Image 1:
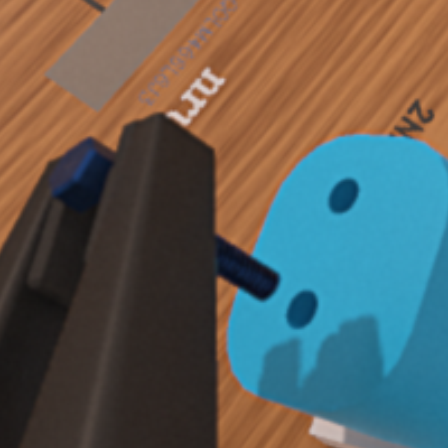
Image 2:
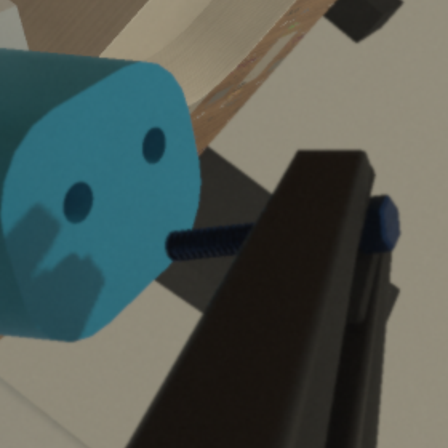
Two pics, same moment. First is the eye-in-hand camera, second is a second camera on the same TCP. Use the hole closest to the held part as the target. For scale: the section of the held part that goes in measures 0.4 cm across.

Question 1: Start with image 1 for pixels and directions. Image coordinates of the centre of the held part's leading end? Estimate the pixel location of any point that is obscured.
(269, 287)

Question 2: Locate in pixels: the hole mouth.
(301, 309)

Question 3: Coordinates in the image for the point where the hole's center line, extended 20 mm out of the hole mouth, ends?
(183, 255)

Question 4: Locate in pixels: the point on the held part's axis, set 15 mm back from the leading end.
(166, 223)

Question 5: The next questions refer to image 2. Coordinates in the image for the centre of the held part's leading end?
(173, 246)

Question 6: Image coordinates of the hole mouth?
(78, 202)

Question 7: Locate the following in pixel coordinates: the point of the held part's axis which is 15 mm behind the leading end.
(293, 233)

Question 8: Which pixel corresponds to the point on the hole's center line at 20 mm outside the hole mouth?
(239, 218)

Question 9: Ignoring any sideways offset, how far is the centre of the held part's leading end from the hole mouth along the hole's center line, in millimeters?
10.9 mm

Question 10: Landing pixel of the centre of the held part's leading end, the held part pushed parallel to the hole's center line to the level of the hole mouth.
(87, 237)

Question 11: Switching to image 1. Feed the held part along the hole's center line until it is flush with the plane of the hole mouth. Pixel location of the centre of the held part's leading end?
(330, 315)

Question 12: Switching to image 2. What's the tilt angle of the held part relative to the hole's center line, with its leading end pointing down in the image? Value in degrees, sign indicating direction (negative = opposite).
+12

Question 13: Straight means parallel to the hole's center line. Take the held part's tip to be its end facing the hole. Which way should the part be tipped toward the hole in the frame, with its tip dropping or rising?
rising

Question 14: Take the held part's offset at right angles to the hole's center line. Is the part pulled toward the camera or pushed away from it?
pushed

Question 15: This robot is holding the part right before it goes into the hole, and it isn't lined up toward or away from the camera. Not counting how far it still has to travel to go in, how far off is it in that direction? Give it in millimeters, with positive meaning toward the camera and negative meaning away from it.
-2.9 mm
